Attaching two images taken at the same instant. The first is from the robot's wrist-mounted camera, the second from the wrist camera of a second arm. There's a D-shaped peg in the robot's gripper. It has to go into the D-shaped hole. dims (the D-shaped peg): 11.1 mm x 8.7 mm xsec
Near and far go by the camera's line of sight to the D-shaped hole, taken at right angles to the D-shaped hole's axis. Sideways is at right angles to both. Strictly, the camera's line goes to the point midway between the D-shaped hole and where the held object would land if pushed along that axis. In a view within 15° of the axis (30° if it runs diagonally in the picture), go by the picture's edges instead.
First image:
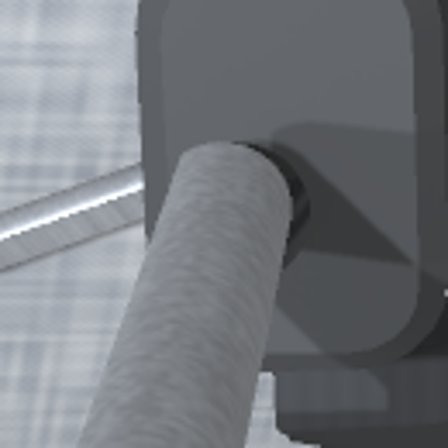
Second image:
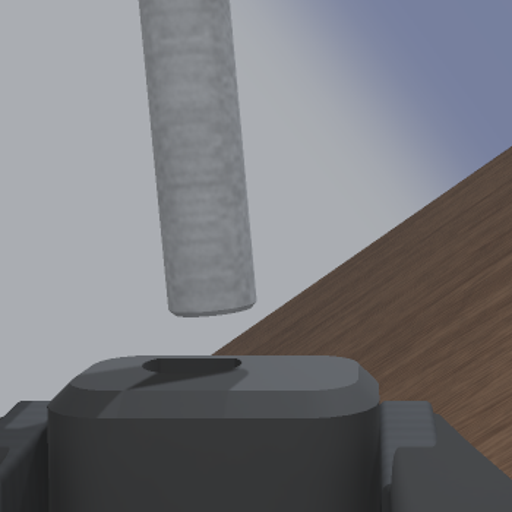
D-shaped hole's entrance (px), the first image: (236, 213)
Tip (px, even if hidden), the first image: (224, 204)
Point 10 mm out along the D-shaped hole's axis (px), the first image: (223, 247)
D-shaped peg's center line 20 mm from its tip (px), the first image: (197, 298)
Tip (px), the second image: (213, 310)
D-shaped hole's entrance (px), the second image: (192, 363)
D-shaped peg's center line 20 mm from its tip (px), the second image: (198, 152)
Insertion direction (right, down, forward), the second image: [0.00, 1.00, 0.06]
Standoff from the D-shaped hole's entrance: 0.0068 m
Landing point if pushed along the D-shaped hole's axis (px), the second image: (213, 363)
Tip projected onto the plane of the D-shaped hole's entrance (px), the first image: (233, 182)
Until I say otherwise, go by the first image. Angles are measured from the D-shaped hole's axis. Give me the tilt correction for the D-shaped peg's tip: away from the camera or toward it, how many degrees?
Away from the camera, 4°
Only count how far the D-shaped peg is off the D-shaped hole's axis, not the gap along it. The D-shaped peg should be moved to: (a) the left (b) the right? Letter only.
b
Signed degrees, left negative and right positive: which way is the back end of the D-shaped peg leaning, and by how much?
+2°
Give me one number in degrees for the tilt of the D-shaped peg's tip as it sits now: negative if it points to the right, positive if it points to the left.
+2°
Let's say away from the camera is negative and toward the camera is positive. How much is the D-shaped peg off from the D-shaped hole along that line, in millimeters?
+2.4 mm
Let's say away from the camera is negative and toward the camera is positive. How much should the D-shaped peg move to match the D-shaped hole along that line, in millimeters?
-2.4 mm
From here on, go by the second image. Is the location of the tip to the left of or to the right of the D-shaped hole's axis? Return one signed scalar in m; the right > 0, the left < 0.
0.0027
